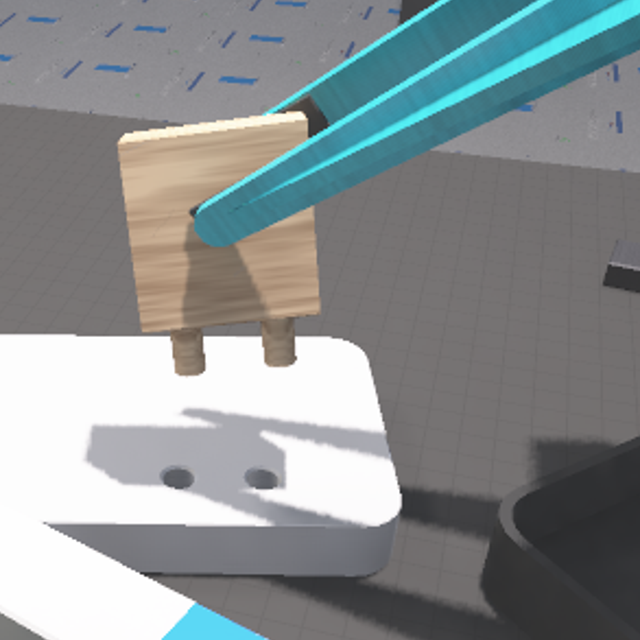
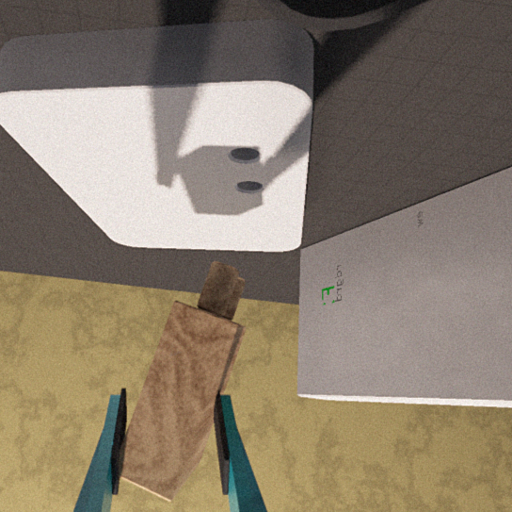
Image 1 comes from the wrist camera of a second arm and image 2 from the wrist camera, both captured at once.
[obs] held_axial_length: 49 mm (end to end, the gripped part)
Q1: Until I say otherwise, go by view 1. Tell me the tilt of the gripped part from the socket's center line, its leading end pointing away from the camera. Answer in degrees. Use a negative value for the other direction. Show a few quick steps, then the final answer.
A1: If it were straight, the gripped part would be seen about 56° from end-on
It's seen about 72° from end-on
Its tail end leans 72 - 56 = 16° away from the camera, so its leading end points toward the camera
Final answer: -16

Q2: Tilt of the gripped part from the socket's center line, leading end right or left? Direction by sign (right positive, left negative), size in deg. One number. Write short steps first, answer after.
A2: Leading end at [235, 368]
30 mm back along its center line: [221, 225]
If it were straight, that would be at [242, 239]
The difference has a component of 22.2 px left
At about 5.15 px/mm, that's 22.2 / 5.15 = 4.3 mm
Its tail end leans asin(4.3 / 30) = 8° that way, so its leading end points right
Final answer: 8

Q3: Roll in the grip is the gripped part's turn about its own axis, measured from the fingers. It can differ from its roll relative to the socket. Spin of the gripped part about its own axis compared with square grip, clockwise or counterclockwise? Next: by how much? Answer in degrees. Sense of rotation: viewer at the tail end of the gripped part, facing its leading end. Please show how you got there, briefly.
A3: Across its leading end, its midline runs from [175, 374] to [296, 362]
Square in the fingers, that would run from [177, 370] to [295, 367]
So it's rolled about 13° counterclockwise
Final answer: counterclockwise, 13°

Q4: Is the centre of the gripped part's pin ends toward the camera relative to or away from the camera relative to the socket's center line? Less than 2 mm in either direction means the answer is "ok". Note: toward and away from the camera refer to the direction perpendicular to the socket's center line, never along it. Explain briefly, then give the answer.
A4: View 1: leading end at [235, 368], socket at [220, 477]
View 2: leading end at [230, 271], socket at [247, 172]
Let g be the gap along the axis, d the offset away from view 1's camera, and s the offset to the right in view 1
s ≈ 1.9 mm
In view 1 it looks 22.8 mm out along the axis: 0.76 g + 0.65 d = 22.8
In view 2 it looks -2.6 mm across the axis (right is positive): -1.0 d - 0.03 s = -2.6
Solving: g = 27.8 mm, d = 2.5 mm
Final answer: away

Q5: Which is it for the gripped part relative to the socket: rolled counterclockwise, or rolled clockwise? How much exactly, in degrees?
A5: clockwise, 1°

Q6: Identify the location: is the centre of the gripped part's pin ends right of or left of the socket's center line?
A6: right
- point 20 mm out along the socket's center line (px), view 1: [224, 405]
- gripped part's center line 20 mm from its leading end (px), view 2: [203, 348]
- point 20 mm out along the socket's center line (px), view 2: [243, 244]
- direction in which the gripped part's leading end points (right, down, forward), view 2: [0.35, -0.93, 0.10]
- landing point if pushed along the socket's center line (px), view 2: [237, 169]
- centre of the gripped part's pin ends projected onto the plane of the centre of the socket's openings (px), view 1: [229, 470]

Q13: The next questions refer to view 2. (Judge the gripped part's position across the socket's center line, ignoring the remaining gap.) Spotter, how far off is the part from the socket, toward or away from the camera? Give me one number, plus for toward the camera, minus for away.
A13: +1.8 mm

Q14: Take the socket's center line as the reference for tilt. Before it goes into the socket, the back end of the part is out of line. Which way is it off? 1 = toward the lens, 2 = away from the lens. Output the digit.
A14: 2

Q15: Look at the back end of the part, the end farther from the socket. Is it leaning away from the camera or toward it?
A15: Away
